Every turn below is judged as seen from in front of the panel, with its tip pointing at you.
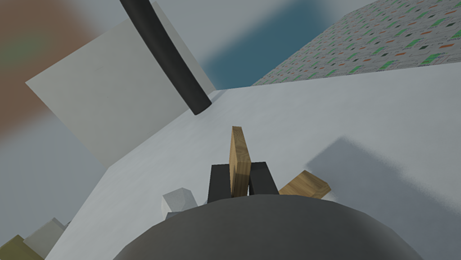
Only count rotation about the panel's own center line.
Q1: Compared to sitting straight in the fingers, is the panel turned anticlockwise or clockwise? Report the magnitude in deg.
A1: anticlockwise, 8°
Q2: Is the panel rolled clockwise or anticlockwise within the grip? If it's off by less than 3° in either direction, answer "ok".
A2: anticlockwise
